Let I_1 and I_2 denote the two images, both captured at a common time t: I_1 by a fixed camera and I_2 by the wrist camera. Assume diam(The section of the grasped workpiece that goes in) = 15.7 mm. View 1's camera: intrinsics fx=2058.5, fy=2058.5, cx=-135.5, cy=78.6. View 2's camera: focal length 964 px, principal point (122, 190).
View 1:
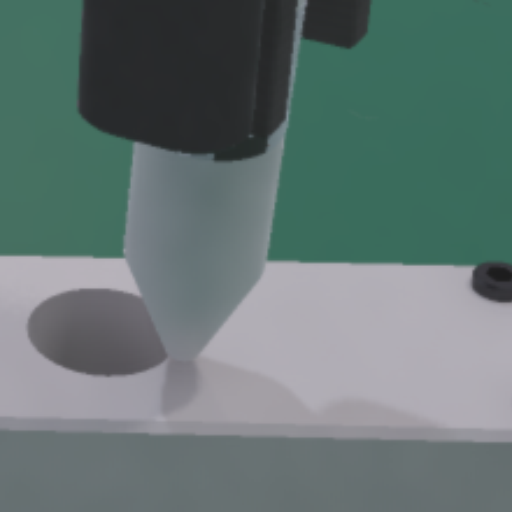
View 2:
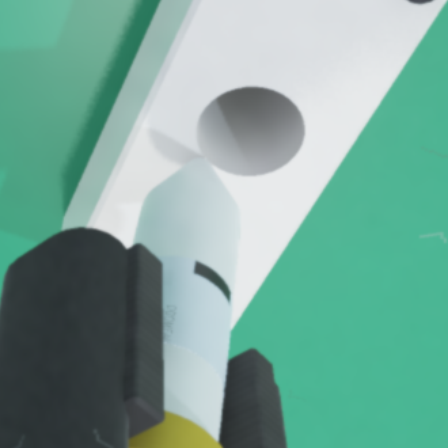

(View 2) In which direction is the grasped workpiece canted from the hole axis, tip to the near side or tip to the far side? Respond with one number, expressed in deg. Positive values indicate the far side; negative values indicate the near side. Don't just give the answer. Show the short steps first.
If it were straight, the grasped workpiece would be seen about 36° from end-on
It's seen about 35° from end-on
Its back end leans 36 - 35 = 1° to the near side, so its tip points to the far side
=> +1

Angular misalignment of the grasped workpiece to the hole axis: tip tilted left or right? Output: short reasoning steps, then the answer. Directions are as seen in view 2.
Tip at (199, 167)
50 mm back along its center line: (159, 392)
If it were straight, that would be at (196, 402)
The difference has a component of 36.7 px left
At about 8.02 px/mm, that's 36.7 / 8.02 = 4.6 mm
Its back end leans asin(4.6 / 50) = 5° that way, so its tip points right
=> right

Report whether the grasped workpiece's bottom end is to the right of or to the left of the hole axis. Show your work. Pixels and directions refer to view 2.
Tip at (199, 167), hole at (250, 132)
Gap along the axis ≈ 1.2 mm
Pushed straight in, it lands at (199, 163)
Its miss has a component of 51.1 px left
Scale that way ≈ 6.11 px/mm
Offset = 51.1 / 6.11 = 8.4 mm
=> left

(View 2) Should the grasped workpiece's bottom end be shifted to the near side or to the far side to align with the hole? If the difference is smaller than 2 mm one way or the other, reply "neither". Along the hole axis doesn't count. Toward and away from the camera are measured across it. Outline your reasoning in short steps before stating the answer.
View 2: tip at (199, 167), hole at (250, 132)
View 1: tip at (182, 349), hole at (102, 330)
Let g be the gap along the axis, d the offset away from view 2's camera, and s the offset to the right in view 2
s ≈ -8.4 mm
In view 2 it looks 5.1 mm out along the axis: 0.56 g + 0.83 d + 0.04 s = 5.1
In view 1 it looks -1.4 mm out along the axis: 0.82 g + 0.3 d + 0.49 s = -1.4
Solving: g = 1.2 mm, d = 5.7 mm
=> near side
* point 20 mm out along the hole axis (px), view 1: (112, 185)
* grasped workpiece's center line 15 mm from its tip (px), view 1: (195, 248)
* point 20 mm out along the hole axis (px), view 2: (255, 209)
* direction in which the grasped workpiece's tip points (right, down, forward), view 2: [0.16, -0.58, 0.80]
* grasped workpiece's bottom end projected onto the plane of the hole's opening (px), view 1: (181, 358)
